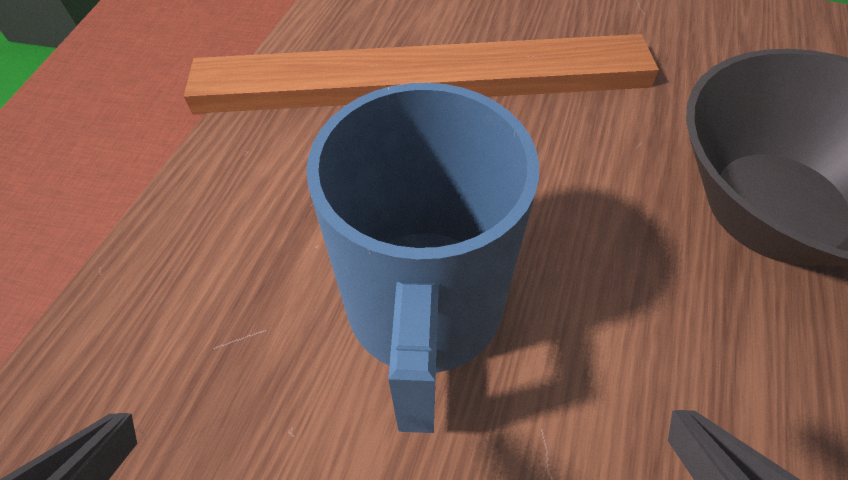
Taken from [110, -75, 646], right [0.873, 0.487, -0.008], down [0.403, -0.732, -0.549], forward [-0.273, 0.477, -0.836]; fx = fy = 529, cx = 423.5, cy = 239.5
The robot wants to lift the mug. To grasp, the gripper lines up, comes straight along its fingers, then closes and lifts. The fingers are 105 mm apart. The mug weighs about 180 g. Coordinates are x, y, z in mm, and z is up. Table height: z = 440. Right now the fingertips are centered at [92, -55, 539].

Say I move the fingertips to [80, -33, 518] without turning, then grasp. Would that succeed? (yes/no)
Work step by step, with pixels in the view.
Open fingertips: [203, 349] and [614, 347]
Their height above the table: 78 mm
Way in: clear.
The fingers overlap it by 1 mm from their tips.
They meet a corner or a slope.
That's too steep for friction to hold.
Answer: no
